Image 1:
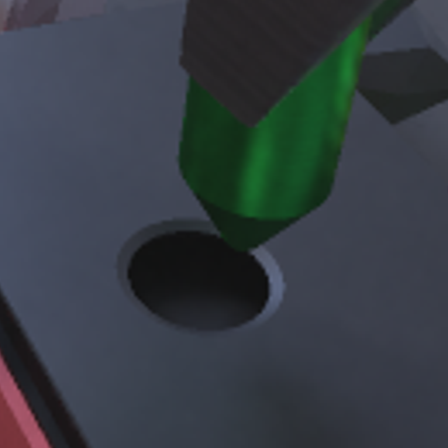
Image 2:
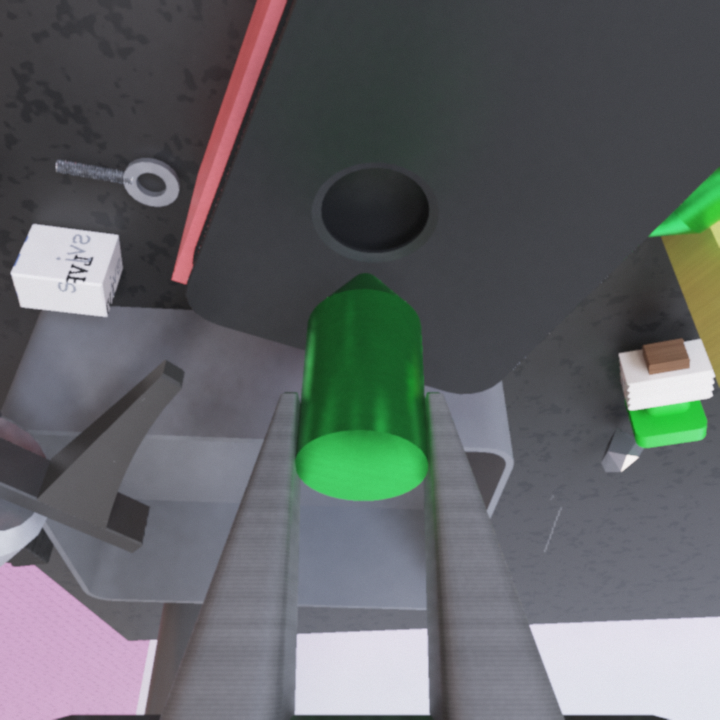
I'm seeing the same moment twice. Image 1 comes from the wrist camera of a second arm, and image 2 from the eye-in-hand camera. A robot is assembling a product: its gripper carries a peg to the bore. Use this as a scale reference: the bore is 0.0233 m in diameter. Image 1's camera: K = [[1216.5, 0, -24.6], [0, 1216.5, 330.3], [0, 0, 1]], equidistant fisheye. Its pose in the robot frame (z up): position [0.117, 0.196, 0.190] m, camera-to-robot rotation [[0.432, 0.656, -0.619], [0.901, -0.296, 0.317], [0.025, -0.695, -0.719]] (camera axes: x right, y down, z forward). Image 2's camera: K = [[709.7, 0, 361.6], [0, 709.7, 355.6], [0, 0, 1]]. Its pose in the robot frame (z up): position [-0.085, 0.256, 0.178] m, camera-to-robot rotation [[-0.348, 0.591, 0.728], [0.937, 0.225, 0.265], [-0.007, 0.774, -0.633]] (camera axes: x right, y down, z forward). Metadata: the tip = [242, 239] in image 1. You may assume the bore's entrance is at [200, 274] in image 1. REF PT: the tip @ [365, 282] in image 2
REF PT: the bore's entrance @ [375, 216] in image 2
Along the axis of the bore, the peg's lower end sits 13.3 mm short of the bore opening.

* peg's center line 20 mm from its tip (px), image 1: [263, 131]
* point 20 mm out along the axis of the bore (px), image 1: [220, 177]
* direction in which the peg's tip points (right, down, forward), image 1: [0.00, 0.70, 0.71]
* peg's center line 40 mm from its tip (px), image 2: [361, 442]
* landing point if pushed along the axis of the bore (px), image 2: [365, 240]
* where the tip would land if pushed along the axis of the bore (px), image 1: [227, 302]
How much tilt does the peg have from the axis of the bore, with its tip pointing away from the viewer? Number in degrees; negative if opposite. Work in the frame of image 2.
1
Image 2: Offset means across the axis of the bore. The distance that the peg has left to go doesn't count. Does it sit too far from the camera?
Yes.
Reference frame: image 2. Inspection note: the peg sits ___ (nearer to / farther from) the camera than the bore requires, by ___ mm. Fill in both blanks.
Farther from, 7 mm
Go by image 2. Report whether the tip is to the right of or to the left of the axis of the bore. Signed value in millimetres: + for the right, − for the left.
-2
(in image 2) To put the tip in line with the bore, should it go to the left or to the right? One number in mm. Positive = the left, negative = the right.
-2
